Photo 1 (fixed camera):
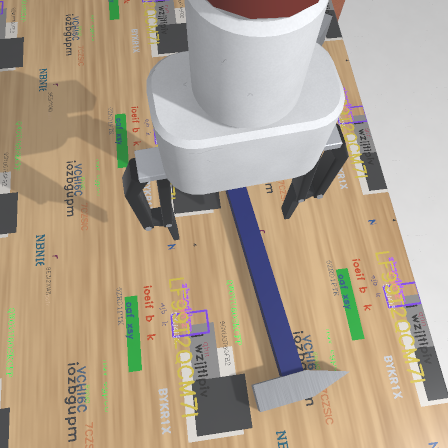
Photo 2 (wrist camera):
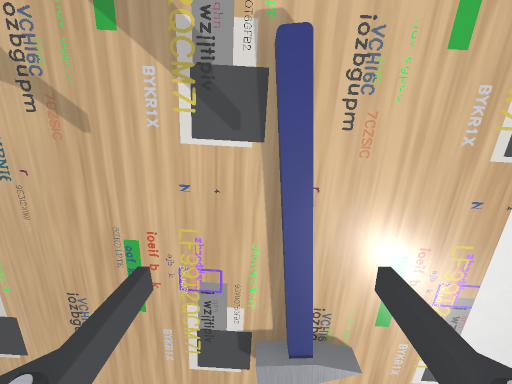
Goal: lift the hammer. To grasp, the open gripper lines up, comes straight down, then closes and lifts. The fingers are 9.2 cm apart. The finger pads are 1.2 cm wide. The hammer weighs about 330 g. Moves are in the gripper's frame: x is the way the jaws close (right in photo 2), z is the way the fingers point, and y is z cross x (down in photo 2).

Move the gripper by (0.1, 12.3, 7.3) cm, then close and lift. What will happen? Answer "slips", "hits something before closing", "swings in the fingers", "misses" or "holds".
holds
